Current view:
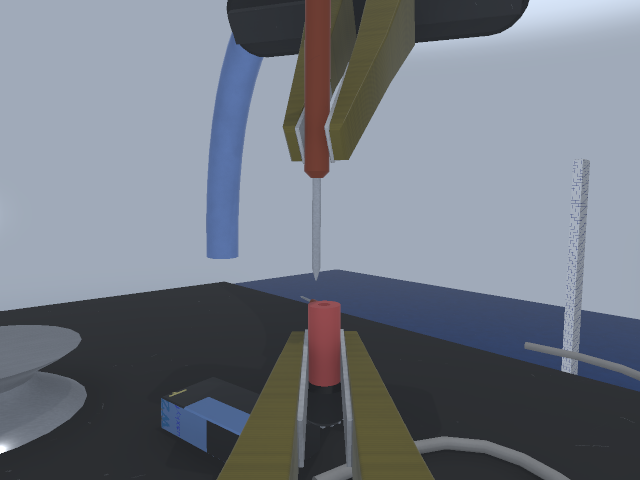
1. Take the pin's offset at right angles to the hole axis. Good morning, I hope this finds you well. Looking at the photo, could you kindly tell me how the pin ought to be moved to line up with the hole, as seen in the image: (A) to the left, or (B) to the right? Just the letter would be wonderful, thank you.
B

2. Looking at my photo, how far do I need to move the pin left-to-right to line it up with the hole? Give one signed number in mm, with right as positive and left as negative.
+2.2 mm

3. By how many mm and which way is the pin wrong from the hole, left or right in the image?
2.2 mm left

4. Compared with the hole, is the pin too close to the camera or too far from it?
Too far
